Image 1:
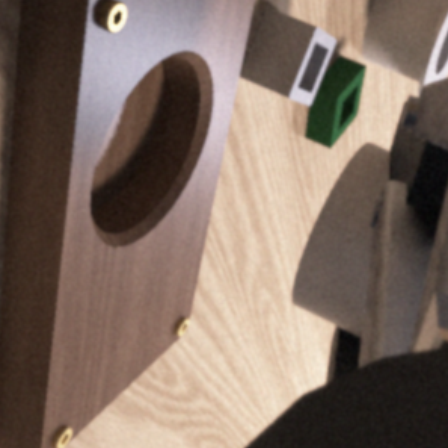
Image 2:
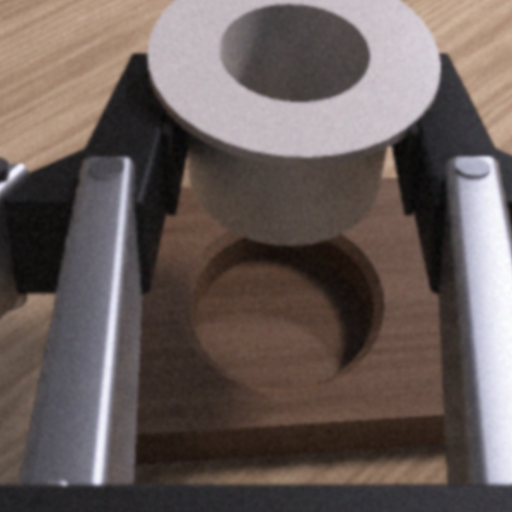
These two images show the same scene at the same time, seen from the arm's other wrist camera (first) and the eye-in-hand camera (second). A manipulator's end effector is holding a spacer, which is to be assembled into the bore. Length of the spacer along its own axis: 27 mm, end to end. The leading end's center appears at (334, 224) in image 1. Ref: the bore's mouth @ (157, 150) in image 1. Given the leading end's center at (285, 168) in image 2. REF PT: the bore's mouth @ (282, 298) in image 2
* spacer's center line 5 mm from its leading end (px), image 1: (357, 235)
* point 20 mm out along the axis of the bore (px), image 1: (246, 190)
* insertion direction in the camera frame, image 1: [-0.91, -0.39, 0.16]
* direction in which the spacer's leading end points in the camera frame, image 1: [-0.90, -0.42, 0.12]
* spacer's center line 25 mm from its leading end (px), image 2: (293, 61)
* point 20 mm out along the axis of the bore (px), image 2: (284, 238)
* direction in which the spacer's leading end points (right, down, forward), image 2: [-0.06, 0.75, 0.66]
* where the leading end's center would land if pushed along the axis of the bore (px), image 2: (281, 291)
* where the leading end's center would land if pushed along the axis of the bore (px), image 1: (161, 147)
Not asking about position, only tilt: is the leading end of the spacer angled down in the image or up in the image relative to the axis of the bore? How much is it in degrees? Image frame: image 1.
up, 1°
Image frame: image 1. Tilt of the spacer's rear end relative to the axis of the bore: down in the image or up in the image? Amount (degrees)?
down, 1°
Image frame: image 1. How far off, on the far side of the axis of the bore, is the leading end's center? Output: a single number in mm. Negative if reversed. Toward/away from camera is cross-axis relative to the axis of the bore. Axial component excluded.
1.2
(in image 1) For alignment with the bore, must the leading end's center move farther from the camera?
no
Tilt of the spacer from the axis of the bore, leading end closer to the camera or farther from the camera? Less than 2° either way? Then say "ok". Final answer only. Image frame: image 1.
closer
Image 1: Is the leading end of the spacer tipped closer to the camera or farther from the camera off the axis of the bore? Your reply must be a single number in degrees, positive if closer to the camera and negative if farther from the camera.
3
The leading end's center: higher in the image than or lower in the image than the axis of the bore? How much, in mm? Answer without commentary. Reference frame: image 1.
higher, 0.9 mm
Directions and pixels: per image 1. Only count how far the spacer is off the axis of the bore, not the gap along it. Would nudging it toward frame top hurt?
Yes
